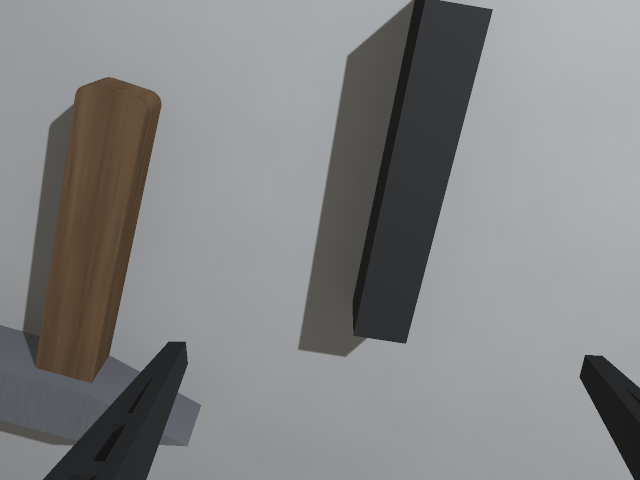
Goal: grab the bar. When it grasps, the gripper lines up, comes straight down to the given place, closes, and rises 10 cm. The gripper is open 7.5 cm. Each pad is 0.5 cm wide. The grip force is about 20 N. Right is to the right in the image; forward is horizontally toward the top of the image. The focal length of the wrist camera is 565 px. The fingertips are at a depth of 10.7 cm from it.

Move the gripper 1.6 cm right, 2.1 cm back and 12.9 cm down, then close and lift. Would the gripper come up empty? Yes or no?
Yes

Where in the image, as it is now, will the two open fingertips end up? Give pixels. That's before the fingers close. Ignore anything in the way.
(306, 214) and (488, 219)

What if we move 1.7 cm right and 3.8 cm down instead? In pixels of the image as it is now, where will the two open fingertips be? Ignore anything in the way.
(291, 266) and (590, 274)

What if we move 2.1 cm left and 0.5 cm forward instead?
(73, 328) and (472, 341)

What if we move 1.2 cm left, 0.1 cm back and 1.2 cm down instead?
(146, 324) and (502, 335)

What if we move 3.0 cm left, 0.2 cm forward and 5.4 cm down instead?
(126, 231) and (395, 239)
